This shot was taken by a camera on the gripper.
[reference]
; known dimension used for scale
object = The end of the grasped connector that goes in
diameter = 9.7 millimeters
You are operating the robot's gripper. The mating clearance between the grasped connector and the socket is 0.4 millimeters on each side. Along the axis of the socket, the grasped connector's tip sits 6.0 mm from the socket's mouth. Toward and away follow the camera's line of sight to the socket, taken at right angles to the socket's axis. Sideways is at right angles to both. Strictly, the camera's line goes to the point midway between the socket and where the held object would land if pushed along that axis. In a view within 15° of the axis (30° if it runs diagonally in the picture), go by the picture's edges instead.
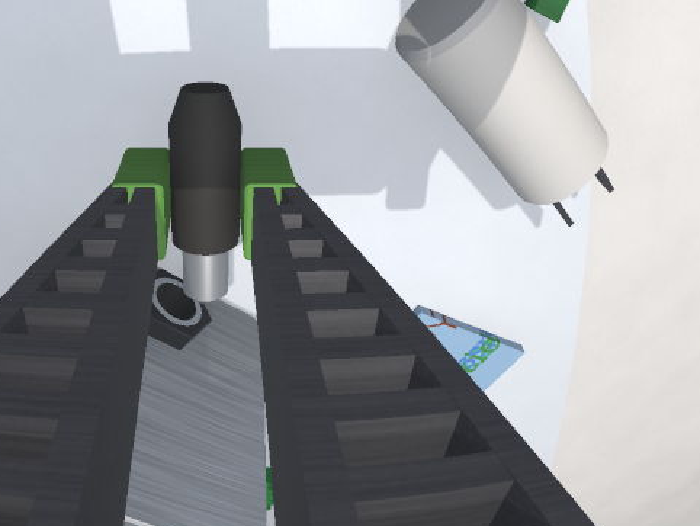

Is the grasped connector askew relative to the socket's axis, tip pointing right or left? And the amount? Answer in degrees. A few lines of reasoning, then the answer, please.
Tip at (205, 294)
30 mm back along its center line: (205, 166)
If it were straight, that would be at (291, 200)
The difference has a component of 86.9 px left
At about 5.13 px/mm, that's 86.9 / 5.13 = 16.9 mm
Its rear end leans asin(16.9 / 30) = 34° that way, so its tip points right
Answer: Right, 34°
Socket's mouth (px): (176, 301)
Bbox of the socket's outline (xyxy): [156, 282, 195, 320]
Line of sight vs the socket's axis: 52°
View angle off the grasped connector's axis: 56°
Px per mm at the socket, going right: 4.5
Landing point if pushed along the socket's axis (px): (191, 310)
